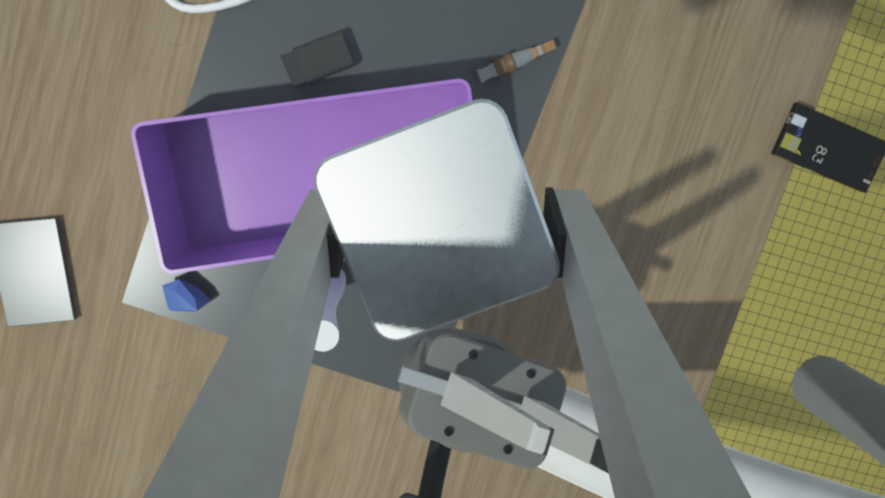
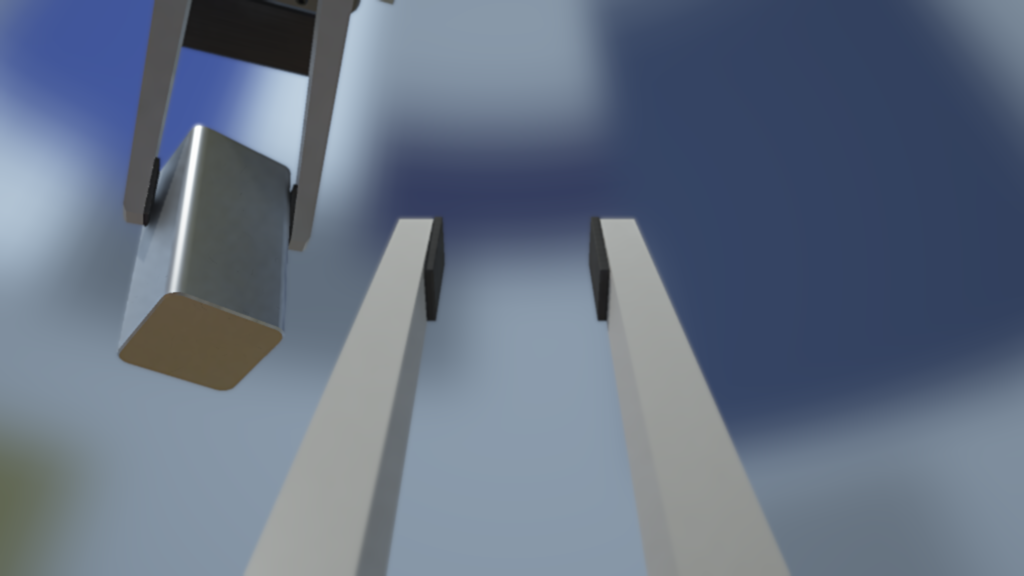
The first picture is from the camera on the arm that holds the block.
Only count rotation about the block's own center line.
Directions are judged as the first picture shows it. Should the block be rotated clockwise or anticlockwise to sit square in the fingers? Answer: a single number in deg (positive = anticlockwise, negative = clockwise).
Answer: -21
